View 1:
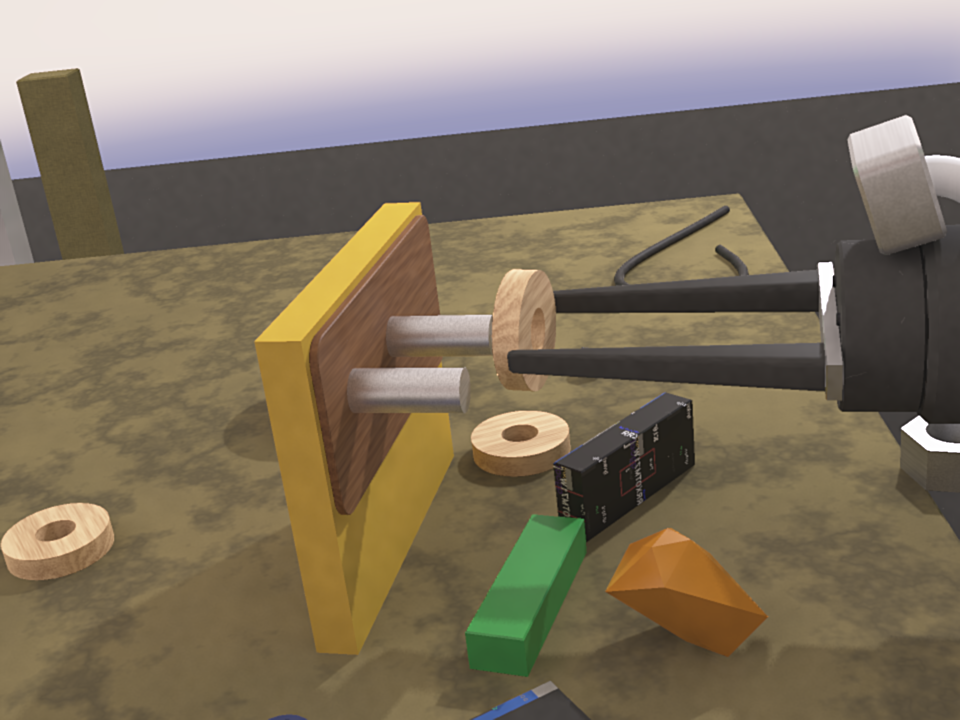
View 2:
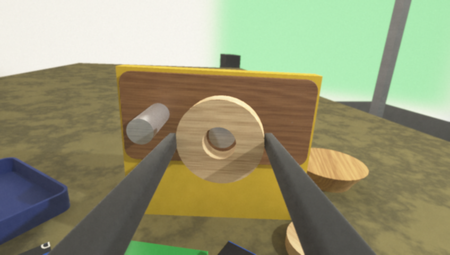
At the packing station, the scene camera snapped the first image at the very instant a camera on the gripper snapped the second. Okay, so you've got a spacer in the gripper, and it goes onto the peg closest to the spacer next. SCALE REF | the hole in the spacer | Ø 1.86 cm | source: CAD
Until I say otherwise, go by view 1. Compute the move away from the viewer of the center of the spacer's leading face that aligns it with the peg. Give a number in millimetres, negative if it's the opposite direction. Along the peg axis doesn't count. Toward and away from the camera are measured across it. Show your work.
View 1: leading end at [512, 329], peg at [493, 335]
View 2: leading end at [222, 136], peg at [222, 135]
Let g be the gap along the axis, d the offset away from view 1's camera, and s the offset downward in view 1
s ≈ -2.1 mm
In view 1 it looks 7.7 mm out along the axis: 0.97 g + 0.23 d = 7.7
In view 2 it looks -0.1 mm across the axis (right is positive): 0.92 d - 0.39 s = -0.1
Solving: g = 8.2 mm, d = -1.0 mm
Answer: 1.0
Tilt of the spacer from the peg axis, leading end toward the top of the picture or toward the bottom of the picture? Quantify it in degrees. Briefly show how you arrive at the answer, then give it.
Leading end at [512, 329]
10 mm back along its center line: [535, 330]
If it were straight, that would be at [536, 329]
The difference has a component of 1.2 px toward the bottom of the picture
At about 2.49 px/mm, that's 1.2 / 2.49 = 0.5 mm
Its tail end leans asin(0.5 / 10) = 3° that way, so its leading end points toward the top of the picture
Answer: Up, 3 degrees
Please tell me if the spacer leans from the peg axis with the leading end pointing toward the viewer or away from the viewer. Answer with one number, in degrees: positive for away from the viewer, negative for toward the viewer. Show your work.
If it were straight, the spacer would be seen about 78° from end-on
It's seen about 71° from end-on
Its tail end leans 78 - 71 = 7° toward the viewer, so its leading end points away from the viewer
Answer: 7
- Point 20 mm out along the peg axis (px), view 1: [541, 334]
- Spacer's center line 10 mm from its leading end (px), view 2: [219, 142]
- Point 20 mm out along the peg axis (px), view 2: [221, 148]
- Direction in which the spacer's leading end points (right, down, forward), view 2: [0.13, -0.29, 0.95]
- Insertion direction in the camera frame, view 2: [0.00, -0.30, 0.95]
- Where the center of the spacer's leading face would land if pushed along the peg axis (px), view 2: [222, 131]
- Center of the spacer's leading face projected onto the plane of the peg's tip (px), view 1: [492, 330]
